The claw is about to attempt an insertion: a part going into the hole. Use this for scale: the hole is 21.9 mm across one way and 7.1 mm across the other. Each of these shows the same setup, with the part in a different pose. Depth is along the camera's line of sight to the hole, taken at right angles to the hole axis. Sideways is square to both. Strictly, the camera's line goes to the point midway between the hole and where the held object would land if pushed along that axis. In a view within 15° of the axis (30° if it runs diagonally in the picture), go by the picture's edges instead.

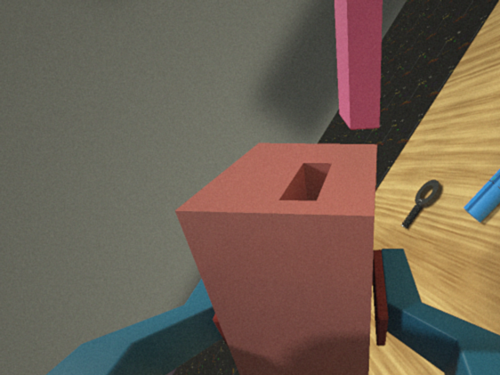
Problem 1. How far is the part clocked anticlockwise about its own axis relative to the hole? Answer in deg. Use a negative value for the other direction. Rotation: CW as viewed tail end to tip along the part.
12

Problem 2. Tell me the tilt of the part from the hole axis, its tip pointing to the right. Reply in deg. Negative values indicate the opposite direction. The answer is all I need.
1

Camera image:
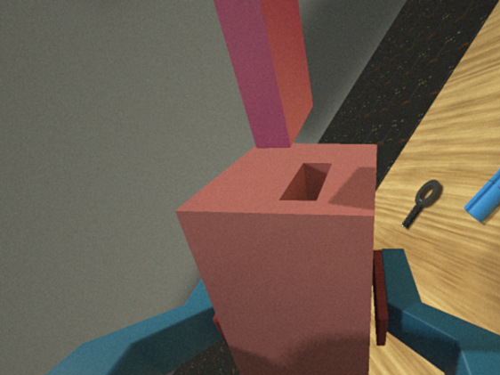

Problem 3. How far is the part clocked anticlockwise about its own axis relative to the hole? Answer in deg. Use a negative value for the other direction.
-1

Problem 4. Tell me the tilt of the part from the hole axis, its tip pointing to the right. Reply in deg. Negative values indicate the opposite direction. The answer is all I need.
4

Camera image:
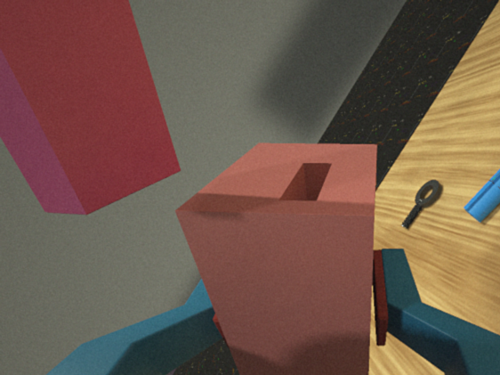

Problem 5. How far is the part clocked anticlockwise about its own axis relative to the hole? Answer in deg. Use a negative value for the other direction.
-2

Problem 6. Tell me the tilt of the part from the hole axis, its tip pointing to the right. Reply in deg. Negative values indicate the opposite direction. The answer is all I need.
-2

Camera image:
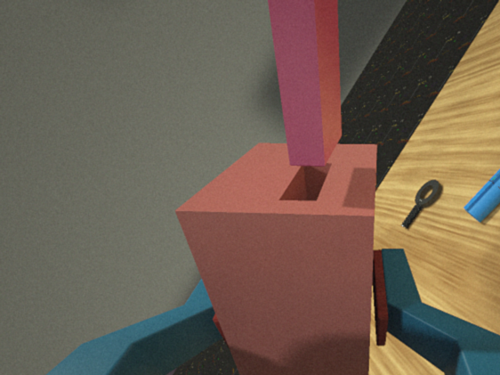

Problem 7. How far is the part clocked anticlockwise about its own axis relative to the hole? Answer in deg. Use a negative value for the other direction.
-2

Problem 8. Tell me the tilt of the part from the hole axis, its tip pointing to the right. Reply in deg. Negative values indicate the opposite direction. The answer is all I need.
0

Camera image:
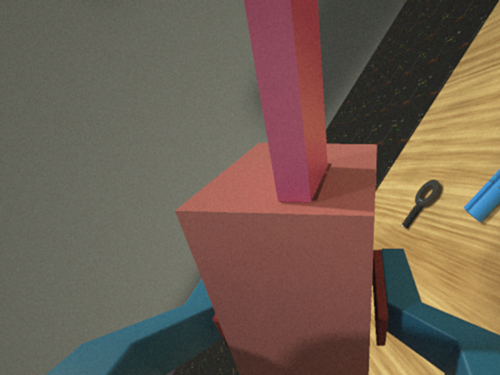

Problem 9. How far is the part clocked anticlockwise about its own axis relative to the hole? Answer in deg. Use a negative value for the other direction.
0

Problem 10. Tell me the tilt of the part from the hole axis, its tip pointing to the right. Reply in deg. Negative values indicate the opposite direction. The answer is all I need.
0

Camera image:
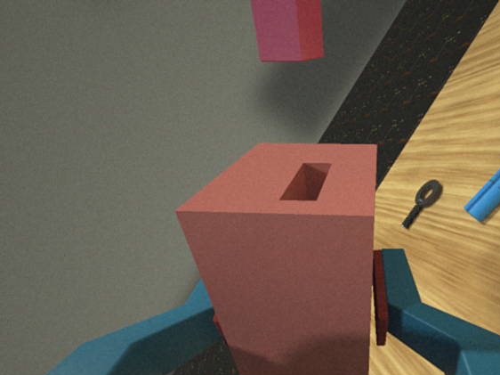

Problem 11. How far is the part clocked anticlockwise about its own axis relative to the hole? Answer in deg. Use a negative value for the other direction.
0

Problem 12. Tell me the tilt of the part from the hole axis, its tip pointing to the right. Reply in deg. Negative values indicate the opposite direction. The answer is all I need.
0

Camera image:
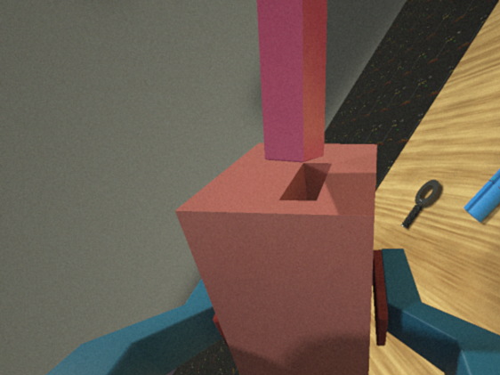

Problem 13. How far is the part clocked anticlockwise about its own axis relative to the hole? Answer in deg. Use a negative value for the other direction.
0

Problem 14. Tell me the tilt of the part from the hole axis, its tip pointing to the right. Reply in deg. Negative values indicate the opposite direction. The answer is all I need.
-6

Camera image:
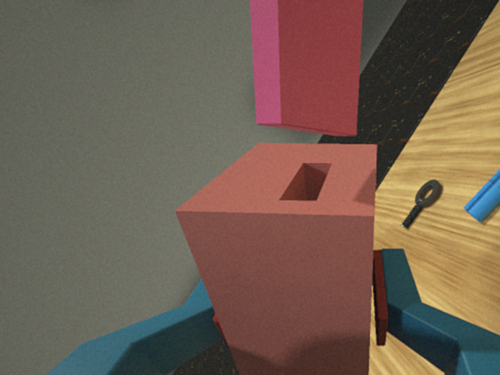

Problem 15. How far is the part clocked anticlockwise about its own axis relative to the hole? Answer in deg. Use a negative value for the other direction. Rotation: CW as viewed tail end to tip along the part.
-31

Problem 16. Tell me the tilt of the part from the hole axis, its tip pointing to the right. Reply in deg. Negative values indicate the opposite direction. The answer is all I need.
-6
